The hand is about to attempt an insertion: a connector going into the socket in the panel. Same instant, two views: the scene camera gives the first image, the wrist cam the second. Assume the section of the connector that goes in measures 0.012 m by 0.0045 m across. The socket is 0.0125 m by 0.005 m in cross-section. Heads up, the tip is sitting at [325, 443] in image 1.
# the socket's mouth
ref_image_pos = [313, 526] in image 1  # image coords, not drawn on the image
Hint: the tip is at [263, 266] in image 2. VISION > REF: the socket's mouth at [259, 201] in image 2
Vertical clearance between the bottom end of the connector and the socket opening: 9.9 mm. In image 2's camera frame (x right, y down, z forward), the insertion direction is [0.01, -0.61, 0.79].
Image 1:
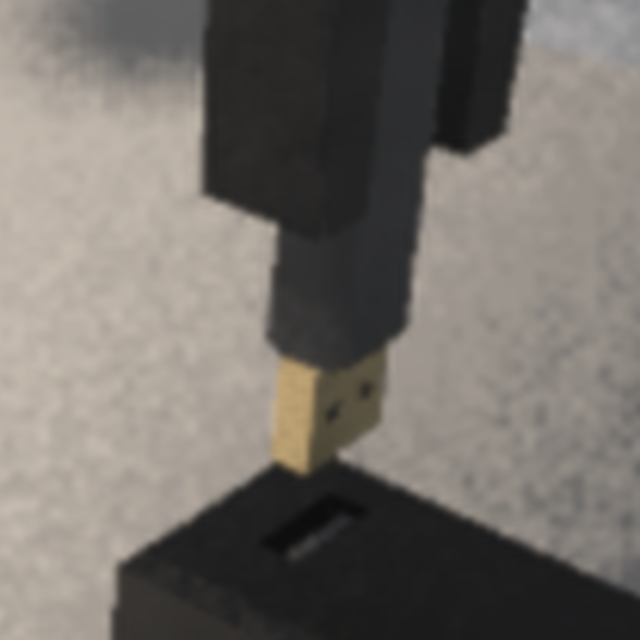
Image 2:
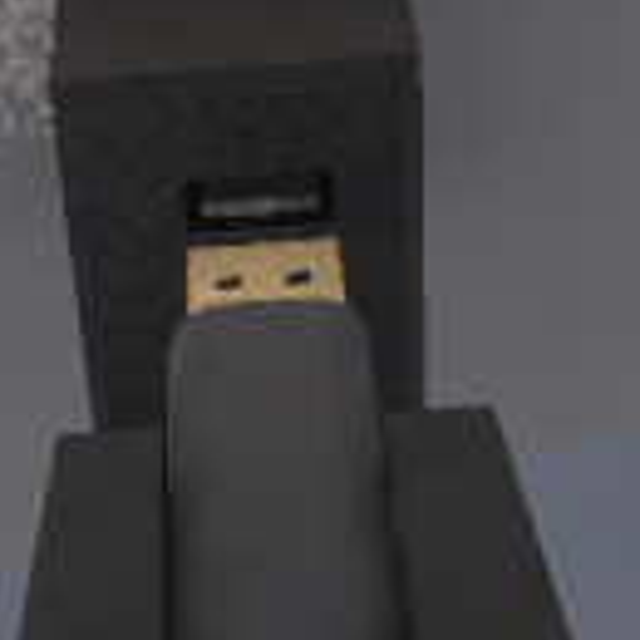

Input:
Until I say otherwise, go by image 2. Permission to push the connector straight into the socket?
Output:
Yes. It's lined up and straight, so push it straight in.

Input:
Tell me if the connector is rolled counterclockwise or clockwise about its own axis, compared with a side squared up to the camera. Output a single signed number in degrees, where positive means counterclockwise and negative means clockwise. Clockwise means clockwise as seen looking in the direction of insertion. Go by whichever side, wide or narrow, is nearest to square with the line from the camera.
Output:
0
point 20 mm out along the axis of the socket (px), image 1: [332, 351]
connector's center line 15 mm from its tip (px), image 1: [339, 307]
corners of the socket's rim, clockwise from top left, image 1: [254, 543], [330, 491], [372, 510], [296, 563]
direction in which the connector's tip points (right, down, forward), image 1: [0.00, 0.81, 0.58]
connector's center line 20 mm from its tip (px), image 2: [273, 413]
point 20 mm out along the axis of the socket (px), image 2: [268, 334]
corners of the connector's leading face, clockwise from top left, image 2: [186, 248], [338, 236], [340, 285], [190, 296]
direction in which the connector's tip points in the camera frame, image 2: [0.01, -0.61, 0.79]
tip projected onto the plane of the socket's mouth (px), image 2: [259, 204]
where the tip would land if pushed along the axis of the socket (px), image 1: [315, 527]
